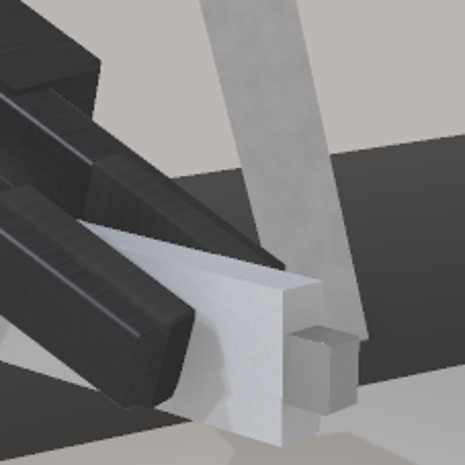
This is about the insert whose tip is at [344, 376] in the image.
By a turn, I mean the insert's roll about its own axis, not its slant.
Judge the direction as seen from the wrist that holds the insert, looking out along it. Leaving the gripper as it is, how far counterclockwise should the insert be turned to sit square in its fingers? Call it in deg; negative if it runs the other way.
-12
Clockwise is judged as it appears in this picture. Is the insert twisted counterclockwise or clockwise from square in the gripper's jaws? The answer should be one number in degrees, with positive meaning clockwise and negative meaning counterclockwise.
12
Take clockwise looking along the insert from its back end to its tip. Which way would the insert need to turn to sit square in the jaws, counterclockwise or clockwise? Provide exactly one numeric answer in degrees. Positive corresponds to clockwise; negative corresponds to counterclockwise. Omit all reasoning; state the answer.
12
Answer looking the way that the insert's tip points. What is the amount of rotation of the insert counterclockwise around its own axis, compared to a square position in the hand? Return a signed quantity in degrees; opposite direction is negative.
12
